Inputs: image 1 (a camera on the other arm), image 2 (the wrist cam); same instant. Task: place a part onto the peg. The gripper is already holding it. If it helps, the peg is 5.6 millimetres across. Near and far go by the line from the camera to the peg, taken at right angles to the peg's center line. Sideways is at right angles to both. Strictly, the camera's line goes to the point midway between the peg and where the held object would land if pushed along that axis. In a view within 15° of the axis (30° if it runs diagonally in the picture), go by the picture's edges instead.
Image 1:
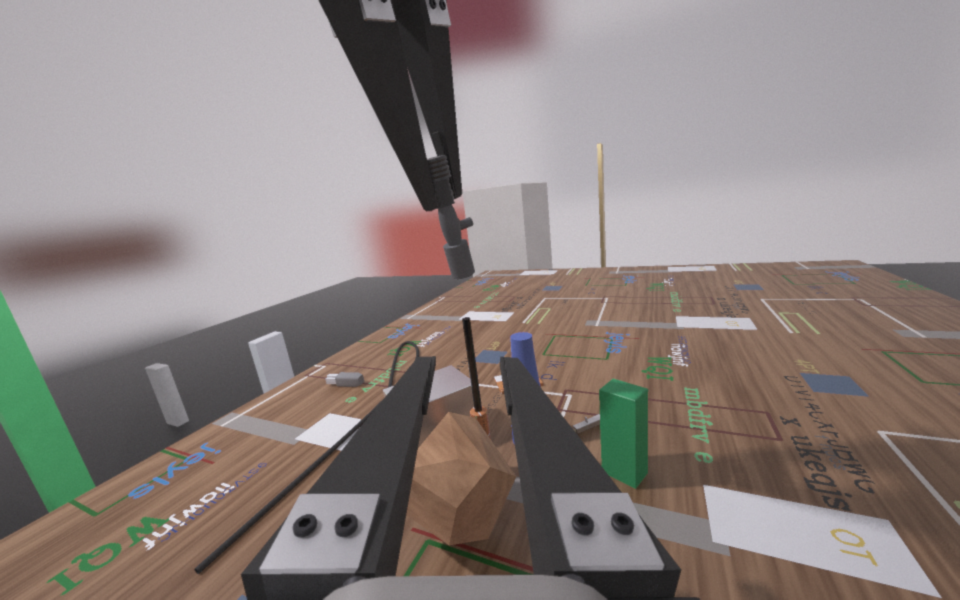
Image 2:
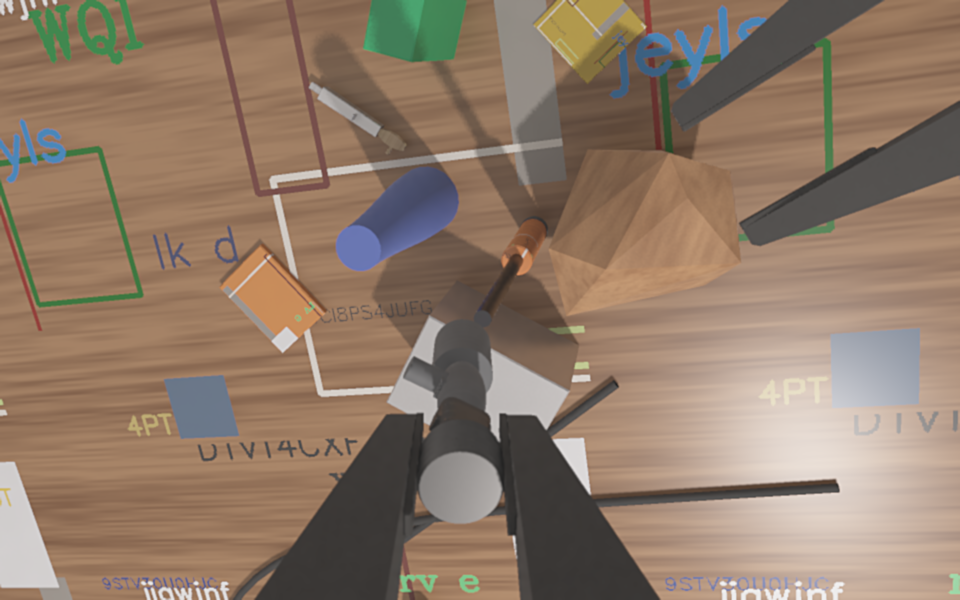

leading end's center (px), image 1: (463, 274)
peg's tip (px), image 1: (466, 318)
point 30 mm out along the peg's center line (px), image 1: (460, 274)
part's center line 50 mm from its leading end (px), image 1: (441, 195)
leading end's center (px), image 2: (462, 345)
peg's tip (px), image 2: (482, 318)
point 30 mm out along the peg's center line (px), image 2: (461, 355)
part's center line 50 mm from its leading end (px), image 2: (461, 434)
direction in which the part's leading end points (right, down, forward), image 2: [-0.03, -0.31, 0.95]
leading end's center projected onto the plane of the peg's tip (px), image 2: (483, 309)
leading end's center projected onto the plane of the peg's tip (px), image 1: (469, 318)
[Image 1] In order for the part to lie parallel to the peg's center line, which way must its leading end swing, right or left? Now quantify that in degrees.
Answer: left, 7°
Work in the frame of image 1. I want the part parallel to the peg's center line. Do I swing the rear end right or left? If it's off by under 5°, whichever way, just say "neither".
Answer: right
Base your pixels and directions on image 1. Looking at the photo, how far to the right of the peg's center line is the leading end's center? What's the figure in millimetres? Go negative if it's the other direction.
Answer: 2.2
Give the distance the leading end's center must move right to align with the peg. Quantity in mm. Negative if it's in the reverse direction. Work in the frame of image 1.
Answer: -2.2
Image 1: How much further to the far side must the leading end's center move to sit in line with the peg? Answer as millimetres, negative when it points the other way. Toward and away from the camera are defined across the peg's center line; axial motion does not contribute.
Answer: 2.2
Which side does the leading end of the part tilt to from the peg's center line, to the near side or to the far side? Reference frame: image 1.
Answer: far side
